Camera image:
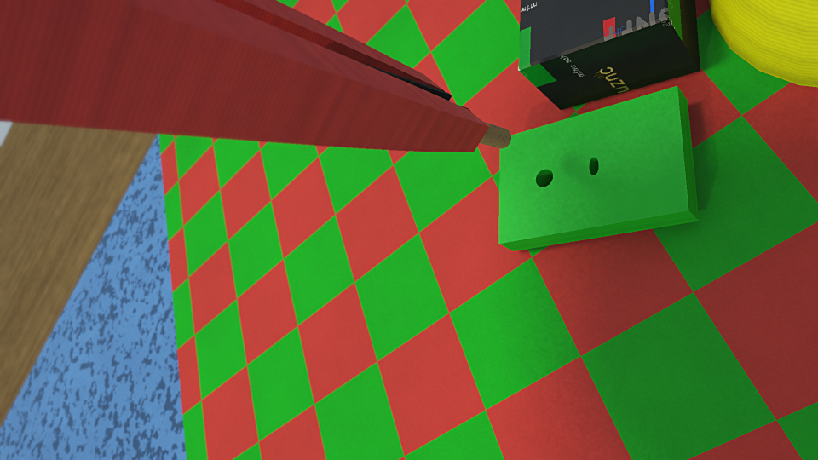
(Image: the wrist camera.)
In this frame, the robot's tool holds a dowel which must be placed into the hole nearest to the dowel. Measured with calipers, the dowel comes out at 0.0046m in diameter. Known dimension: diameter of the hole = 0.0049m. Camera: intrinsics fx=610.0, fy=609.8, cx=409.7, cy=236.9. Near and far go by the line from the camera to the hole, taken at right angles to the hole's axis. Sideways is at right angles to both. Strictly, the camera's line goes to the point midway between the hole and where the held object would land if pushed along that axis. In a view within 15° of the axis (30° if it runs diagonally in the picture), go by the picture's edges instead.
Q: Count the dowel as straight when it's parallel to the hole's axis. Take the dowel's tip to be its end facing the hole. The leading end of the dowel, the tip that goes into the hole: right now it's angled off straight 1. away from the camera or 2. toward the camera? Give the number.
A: 1
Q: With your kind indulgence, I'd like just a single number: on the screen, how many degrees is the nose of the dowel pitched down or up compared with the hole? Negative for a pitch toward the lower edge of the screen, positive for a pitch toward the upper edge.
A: +11°
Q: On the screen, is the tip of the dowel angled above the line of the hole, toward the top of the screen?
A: Yes
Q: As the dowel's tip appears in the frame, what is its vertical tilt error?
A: Tip tilted up
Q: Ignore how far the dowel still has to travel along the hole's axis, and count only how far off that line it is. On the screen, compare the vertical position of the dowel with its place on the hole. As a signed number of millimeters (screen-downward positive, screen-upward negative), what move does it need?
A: +1.7 mm
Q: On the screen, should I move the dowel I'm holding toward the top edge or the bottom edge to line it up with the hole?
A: bottom
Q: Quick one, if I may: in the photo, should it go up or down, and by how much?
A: Down, 1.7 mm
